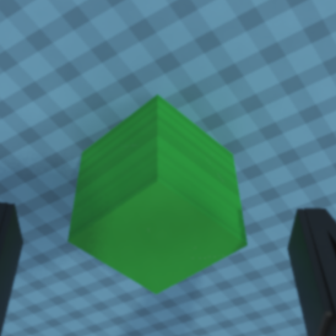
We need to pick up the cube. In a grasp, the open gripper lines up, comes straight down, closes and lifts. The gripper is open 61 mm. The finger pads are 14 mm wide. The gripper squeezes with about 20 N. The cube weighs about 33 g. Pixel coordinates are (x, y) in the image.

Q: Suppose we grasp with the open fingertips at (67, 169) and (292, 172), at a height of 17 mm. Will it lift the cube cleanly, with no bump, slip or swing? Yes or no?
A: No
